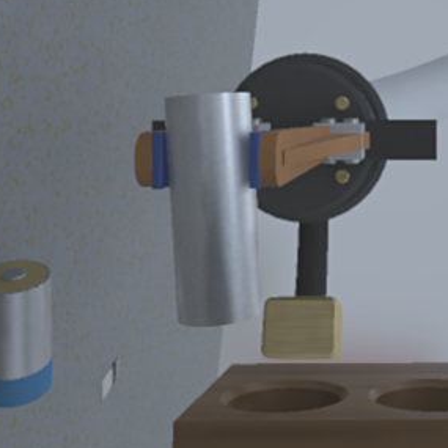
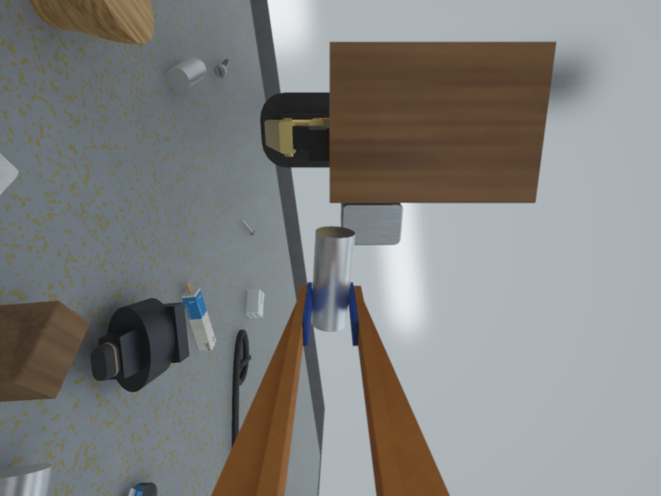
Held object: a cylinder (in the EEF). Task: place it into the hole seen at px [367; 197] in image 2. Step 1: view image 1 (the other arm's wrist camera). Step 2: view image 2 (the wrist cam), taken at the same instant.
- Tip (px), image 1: x=221, y=314
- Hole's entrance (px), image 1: x=285, y=394
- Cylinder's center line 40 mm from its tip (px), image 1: x=208, y=106
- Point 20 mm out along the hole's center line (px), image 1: x=287, y=281
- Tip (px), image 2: x=335, y=231
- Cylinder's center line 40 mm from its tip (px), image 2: x=328, y=317
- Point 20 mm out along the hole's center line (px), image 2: x=366, y=244
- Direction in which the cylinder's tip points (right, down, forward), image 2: [0.07, -0.94, -0.34]
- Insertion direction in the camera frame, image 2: [0.00, -0.98, -0.22]
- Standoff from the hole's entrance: 14 mm
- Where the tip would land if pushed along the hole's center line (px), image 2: x=335, y=198
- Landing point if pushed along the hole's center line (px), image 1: x=218, y=388
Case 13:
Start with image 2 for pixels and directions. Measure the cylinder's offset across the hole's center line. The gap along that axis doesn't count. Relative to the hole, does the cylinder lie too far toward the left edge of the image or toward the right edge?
It lies too far toward the left edge.
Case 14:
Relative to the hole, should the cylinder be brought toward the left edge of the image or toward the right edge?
It should be brought toward the right edge.
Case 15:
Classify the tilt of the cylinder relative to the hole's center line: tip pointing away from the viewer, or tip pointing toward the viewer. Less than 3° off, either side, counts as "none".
Toward
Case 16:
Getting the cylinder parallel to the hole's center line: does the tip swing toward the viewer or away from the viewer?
Away
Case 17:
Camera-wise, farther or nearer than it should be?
Nearer
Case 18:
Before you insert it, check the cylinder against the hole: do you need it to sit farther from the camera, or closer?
Farther
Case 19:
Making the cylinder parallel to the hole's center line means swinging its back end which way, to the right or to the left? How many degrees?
Right, 4°
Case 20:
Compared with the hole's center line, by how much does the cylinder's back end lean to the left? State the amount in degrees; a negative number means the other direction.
4
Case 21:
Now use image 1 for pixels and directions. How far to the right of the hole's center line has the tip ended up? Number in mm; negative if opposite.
-12
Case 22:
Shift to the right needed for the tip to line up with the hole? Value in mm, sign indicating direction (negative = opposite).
12
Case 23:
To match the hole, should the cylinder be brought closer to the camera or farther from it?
Closer
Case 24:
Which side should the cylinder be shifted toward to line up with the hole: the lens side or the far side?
the lens side
